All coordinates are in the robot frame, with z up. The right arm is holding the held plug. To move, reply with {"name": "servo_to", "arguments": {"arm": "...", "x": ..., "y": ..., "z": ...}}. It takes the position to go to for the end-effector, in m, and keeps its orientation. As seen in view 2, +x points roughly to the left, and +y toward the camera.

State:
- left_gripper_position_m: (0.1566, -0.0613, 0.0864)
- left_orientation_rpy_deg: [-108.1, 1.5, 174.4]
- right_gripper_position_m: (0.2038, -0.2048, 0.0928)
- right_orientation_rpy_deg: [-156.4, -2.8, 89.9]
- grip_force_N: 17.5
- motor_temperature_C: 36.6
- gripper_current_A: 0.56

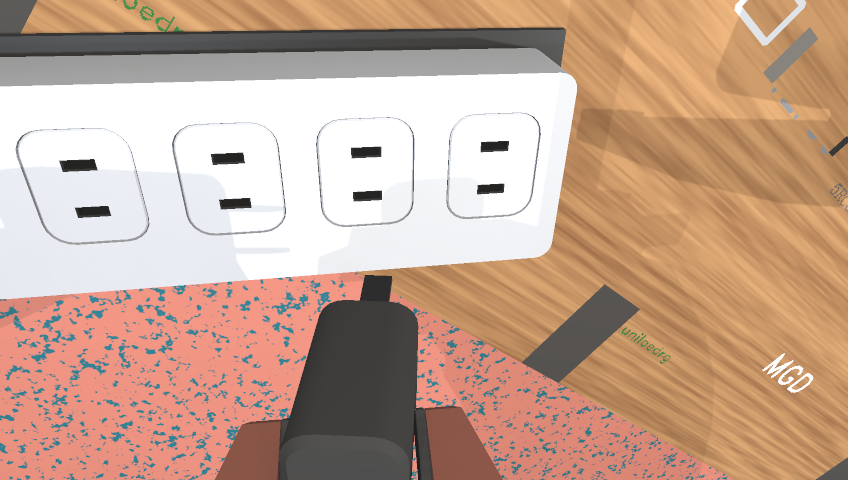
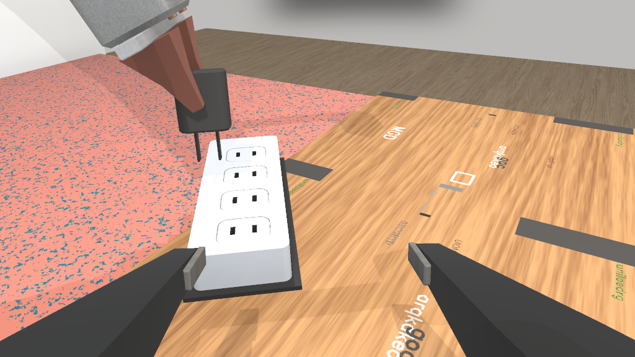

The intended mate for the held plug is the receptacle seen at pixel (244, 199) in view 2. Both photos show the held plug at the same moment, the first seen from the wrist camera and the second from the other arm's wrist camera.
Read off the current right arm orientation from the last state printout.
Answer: [-156.4, -2.8, 89.9]
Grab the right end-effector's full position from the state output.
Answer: (0.2038, -0.2048, 0.0928)
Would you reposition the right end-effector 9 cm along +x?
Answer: {"name": "servo_to", "arguments": {"arm": "right", "x": 0.2938, "y": -0.2048, "z": 0.0928}}
